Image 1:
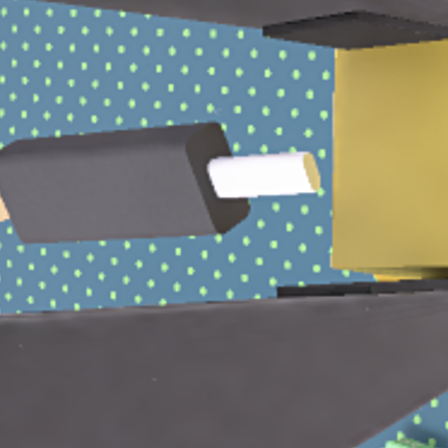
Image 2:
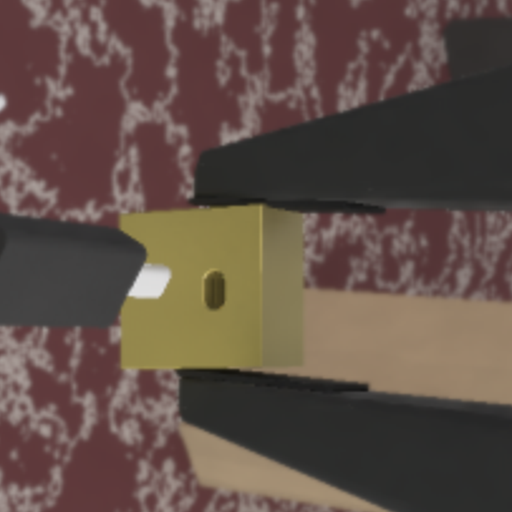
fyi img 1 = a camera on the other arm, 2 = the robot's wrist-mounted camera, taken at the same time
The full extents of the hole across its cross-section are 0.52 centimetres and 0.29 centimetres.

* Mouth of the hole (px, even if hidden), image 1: (368, 171)
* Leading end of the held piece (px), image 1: (311, 171)
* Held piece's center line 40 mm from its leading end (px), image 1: (37, 190)
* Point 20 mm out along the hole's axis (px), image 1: (207, 180)
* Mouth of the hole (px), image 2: (213, 290)
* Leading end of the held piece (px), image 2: (159, 281)
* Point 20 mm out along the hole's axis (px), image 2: (148, 284)
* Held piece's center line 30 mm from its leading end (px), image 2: (30, 272)
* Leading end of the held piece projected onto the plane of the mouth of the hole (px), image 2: (189, 284)
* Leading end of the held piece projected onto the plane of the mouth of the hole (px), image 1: (386, 167)
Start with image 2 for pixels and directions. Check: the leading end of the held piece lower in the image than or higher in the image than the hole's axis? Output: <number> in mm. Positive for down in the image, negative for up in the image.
-0.5
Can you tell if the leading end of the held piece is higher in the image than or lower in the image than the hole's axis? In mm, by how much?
Higher, 0.5 mm
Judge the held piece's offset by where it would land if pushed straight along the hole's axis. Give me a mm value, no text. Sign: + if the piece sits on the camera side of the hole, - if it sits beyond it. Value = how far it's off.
-3.7
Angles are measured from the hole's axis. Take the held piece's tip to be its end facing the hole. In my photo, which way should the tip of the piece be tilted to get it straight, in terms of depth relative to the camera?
Away from the camera
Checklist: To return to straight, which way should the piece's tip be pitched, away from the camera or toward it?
The tip should be pitched 4° away from the camera.
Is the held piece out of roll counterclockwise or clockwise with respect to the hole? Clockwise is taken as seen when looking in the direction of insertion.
Clockwise
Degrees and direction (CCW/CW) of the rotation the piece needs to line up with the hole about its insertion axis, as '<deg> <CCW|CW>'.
32 CCW
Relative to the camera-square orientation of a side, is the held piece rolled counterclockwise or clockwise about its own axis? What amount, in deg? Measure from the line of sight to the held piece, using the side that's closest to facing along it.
Clockwise, 26°
